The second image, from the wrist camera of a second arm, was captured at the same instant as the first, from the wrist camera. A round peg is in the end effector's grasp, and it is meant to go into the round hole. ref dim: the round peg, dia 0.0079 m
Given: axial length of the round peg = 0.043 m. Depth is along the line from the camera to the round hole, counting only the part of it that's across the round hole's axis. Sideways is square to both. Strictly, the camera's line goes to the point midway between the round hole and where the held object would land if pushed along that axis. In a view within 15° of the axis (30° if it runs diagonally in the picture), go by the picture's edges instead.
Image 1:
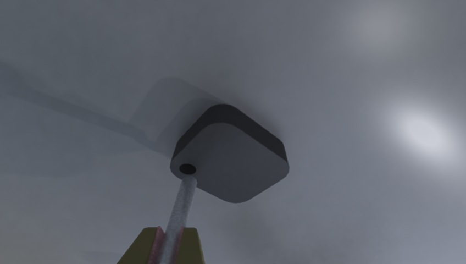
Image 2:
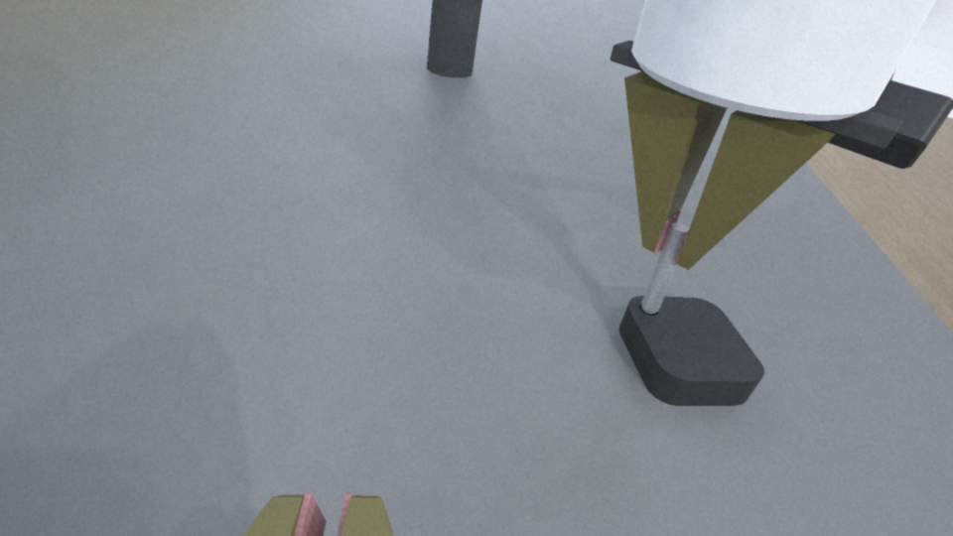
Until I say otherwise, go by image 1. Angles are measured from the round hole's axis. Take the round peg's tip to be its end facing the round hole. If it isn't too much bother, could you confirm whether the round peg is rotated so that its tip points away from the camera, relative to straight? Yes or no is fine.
Yes

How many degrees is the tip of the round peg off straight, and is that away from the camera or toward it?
2°, away from the camera

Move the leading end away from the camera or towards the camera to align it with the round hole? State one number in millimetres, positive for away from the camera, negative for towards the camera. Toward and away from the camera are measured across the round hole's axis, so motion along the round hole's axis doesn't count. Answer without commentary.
-3.9

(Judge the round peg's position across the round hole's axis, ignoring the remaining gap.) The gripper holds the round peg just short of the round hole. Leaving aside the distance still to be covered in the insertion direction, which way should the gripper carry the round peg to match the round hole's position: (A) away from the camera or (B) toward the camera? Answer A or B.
B

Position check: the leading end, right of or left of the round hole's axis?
Right
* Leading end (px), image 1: (190, 177)
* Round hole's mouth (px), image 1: (187, 169)
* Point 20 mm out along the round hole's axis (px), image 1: (179, 204)
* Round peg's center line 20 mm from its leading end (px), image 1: (181, 211)
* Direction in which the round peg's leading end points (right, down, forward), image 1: [0.06, -0.60, 0.80]
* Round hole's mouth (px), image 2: (648, 309)
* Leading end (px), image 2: (648, 311)
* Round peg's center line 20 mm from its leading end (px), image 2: (662, 274)
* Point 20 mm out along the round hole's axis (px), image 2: (664, 274)
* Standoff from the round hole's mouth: 1.7 mm
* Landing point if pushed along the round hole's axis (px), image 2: (646, 314)
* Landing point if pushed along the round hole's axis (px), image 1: (191, 174)
